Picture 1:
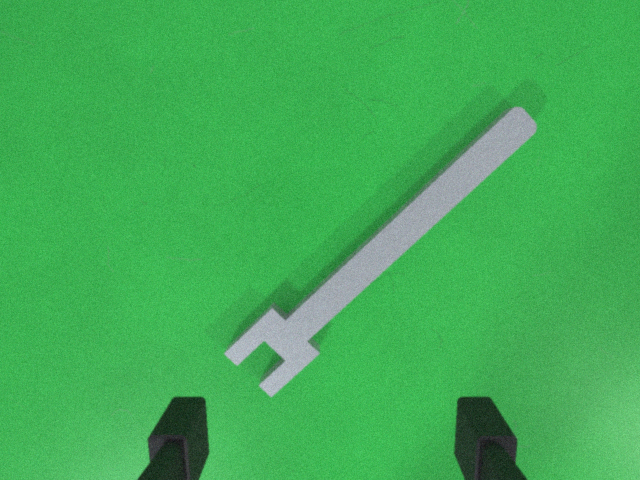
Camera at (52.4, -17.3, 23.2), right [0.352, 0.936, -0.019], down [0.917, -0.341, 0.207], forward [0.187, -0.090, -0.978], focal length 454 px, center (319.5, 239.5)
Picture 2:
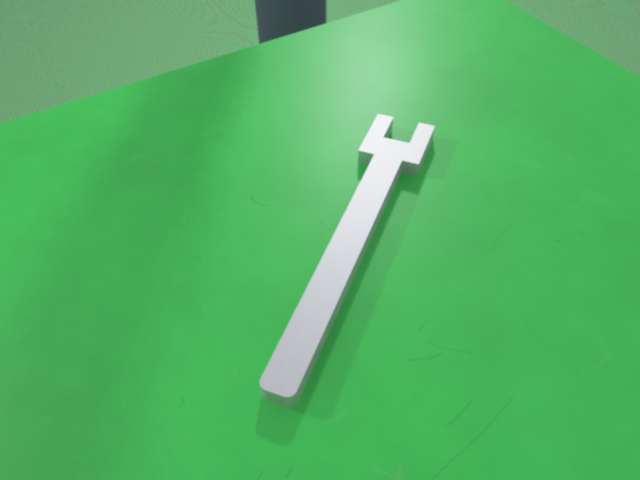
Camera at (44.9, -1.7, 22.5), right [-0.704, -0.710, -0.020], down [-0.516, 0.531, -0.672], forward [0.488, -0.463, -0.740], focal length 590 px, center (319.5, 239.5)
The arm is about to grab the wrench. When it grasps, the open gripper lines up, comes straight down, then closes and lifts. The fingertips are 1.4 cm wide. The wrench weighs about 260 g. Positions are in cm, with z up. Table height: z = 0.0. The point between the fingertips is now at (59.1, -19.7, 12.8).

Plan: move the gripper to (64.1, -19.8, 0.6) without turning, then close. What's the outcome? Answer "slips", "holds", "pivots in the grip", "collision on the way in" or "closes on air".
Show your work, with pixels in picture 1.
Open fingertips: (302, 366) and (418, 366)
Their height above the table: 0.6 cm
Way in: a finger hits the wrench at (299, 355).
Answer: collision on the way in

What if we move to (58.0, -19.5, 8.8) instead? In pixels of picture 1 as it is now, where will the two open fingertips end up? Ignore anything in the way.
(232, 324) and (420, 324)

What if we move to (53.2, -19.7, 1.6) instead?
(221, 178) and (353, 177)

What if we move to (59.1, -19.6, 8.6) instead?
(243, 350) and (424, 349)

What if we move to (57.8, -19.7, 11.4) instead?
(203, 356) and (427, 356)

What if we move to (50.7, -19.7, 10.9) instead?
(102, 114) and (341, 111)

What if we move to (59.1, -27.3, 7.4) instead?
(68, 399) and (228, 399)
